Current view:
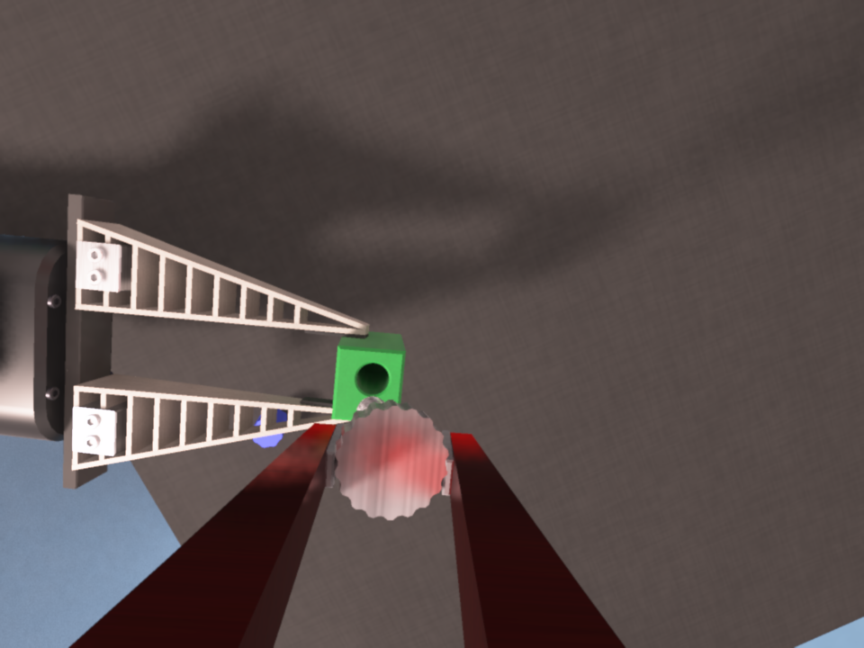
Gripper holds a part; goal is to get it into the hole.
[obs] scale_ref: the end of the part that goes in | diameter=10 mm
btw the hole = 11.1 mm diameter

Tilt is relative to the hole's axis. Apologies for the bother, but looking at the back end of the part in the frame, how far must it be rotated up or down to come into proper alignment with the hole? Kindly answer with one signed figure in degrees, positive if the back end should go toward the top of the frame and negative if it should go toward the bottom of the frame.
-5°
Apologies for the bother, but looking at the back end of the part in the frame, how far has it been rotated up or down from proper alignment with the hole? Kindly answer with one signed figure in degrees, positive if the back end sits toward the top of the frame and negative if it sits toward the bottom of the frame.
+5°
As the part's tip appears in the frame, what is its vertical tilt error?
Tip tilted down
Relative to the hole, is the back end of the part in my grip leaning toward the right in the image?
Yes
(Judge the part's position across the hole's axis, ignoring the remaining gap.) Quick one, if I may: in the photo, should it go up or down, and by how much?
Up, 7.4 mm
